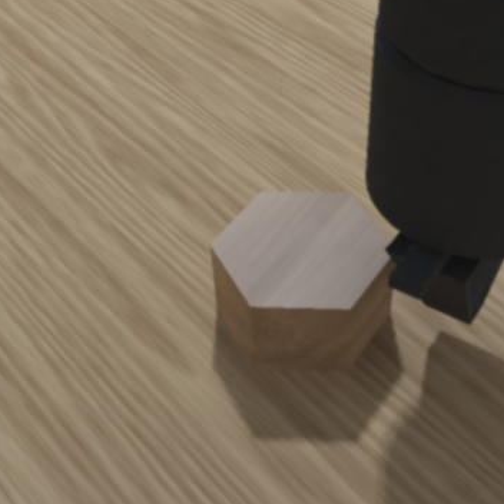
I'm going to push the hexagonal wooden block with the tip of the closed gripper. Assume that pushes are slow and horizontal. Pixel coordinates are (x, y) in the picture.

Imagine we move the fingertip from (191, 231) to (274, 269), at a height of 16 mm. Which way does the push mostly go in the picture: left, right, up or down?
right

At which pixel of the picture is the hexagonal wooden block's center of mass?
(303, 279)

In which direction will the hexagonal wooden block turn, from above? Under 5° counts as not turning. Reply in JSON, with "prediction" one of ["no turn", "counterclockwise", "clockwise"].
{"prediction": "no turn"}
